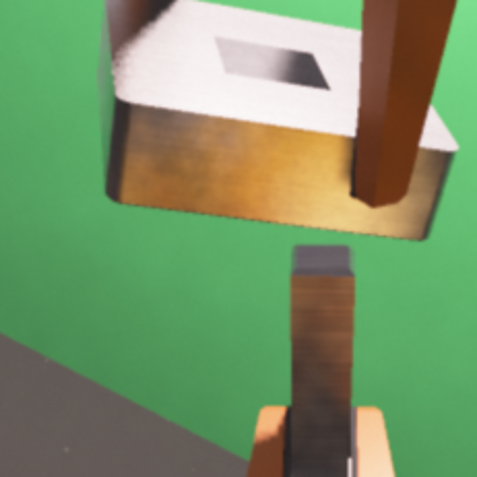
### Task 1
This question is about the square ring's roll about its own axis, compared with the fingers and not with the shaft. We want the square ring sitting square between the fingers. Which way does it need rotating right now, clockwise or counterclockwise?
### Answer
It needs rotating counterclockwise, by 24°.
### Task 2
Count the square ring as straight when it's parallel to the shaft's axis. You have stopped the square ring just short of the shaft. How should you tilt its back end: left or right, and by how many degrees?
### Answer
Left, 12°
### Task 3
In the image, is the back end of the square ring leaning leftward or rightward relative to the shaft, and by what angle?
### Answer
Rightward, 12°
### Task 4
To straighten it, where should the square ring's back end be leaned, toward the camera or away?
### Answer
It should be leaned away from the camera.
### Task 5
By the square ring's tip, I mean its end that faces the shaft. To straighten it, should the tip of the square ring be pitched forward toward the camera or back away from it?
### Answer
The tip should be pitched forward toward the camera.
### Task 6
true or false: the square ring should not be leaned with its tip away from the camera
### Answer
true
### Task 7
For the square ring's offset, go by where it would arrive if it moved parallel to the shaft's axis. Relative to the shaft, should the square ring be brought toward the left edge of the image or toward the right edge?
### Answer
It should be brought toward the right edge.
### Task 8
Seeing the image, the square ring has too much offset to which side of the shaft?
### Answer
The left
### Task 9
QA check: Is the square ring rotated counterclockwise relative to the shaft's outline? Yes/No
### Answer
Yes
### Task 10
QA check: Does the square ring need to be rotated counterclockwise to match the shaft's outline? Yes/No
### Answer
No
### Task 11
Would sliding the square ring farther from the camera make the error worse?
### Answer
Yes
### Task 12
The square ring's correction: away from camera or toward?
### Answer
Toward the camera.
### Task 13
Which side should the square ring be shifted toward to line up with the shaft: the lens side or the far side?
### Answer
the lens side
